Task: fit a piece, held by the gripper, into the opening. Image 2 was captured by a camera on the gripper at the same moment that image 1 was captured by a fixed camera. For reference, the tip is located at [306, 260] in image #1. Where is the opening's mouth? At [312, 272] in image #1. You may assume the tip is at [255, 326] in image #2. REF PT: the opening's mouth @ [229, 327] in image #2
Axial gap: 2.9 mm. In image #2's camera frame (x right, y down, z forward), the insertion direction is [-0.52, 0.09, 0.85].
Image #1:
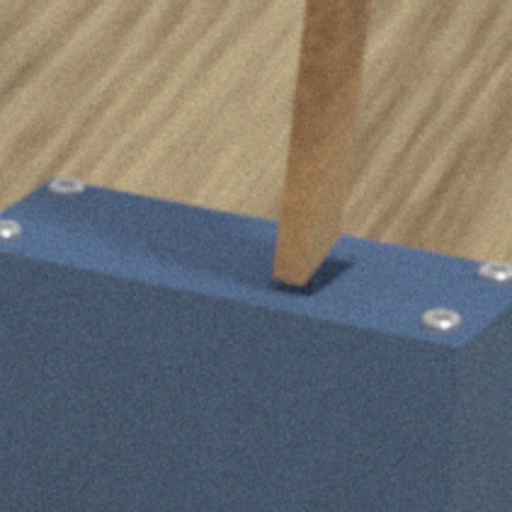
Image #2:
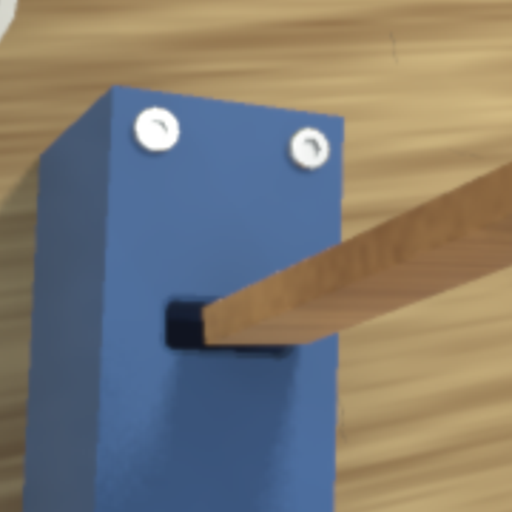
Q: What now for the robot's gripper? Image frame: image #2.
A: Tilt the piece's tail end 6° toward the bottom of the picture and 10° nearer to the camera, pivoting on its tip. Roll it 4° clockwise, as seen from its tail end. Shift the piece 0.7 mm toward the top of the picture and 2.5 mm nearer to the camera. Then guide it straight in.

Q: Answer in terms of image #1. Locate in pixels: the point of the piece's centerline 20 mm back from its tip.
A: [320, 147]

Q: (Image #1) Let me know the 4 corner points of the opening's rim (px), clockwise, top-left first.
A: [269, 287], [317, 250], [355, 258], [308, 295]

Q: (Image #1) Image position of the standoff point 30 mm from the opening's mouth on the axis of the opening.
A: [322, 85]

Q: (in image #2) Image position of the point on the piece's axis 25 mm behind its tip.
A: [351, 285]

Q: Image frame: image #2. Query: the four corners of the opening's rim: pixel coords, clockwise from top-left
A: [167, 299], [289, 306], [288, 353], [165, 348]

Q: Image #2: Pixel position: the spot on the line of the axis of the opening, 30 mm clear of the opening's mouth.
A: [308, 310]

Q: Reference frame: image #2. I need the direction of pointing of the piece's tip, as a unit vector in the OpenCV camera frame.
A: [-0.64, 0.21, 0.74]

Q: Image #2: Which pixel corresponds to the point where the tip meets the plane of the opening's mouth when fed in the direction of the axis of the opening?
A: [248, 328]

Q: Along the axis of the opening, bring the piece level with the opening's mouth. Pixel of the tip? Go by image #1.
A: [305, 278]
